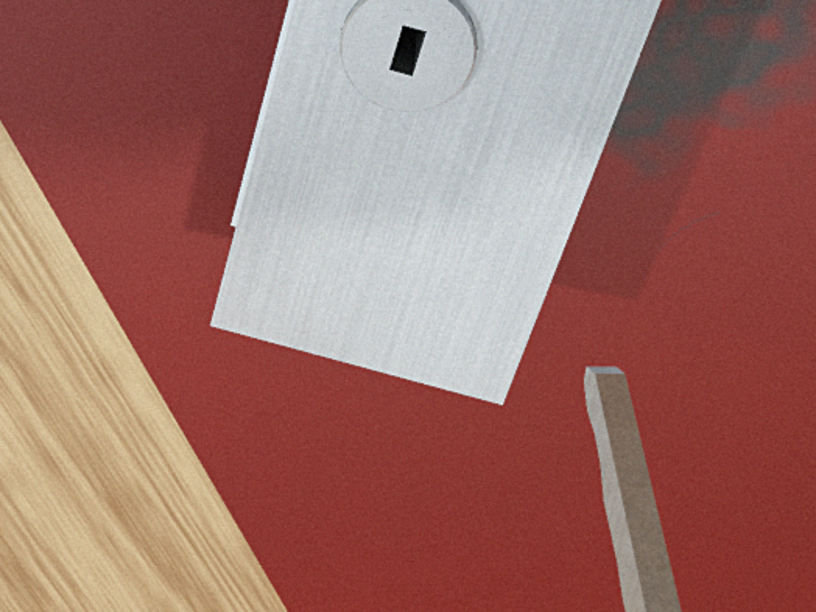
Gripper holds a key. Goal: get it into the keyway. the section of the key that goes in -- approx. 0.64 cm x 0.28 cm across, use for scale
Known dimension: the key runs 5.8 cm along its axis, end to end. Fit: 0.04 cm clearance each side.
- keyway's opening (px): x=407, y=50
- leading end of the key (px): x=599, y=373
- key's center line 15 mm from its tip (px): x=627, y=501
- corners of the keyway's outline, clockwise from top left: x=402, y=24, x=426, y=31, x=412, y=76, x=389, y=69
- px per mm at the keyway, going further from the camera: 6.6
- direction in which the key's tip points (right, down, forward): [0.00, -0.66, 0.75]
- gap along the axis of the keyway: 77.3 mm
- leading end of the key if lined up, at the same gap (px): x=374, y=348
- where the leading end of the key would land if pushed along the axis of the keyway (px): x=559, y=64

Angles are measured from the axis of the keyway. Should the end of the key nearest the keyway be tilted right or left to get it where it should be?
right

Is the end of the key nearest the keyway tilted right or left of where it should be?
left

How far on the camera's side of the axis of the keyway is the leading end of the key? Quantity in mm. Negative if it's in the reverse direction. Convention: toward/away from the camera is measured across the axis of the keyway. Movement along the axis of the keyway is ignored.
-2.7

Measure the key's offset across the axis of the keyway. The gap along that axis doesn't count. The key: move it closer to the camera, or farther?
Closer

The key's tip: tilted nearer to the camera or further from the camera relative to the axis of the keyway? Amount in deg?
14° nearer

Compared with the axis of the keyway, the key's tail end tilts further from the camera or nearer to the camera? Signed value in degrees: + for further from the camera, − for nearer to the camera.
14

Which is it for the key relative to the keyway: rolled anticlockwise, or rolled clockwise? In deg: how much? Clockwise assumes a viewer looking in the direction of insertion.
13° anticlockwise
